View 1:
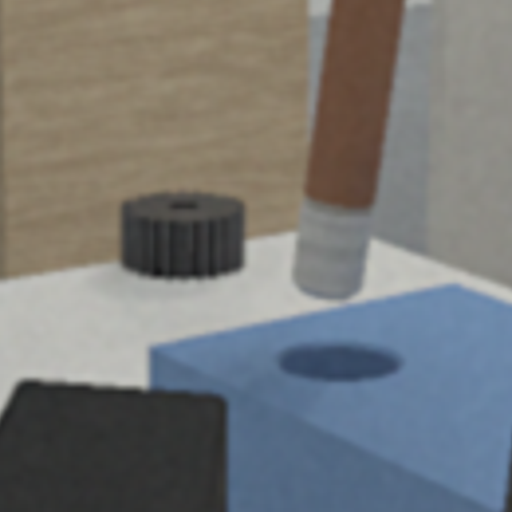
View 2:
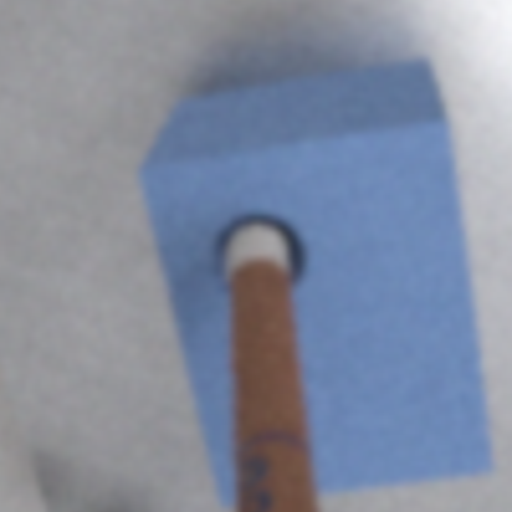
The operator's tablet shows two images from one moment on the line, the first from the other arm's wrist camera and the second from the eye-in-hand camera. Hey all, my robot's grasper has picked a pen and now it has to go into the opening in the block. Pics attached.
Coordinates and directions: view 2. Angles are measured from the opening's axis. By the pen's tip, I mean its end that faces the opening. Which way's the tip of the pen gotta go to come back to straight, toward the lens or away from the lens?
Away

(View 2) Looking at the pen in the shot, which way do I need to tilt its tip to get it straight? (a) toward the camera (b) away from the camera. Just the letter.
b

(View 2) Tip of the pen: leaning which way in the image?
Left

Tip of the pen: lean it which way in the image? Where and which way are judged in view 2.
Right

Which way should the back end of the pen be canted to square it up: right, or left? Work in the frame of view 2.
It should be canted left.

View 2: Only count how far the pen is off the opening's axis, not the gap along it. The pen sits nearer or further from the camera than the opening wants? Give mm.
Nearer, 4.1 mm.
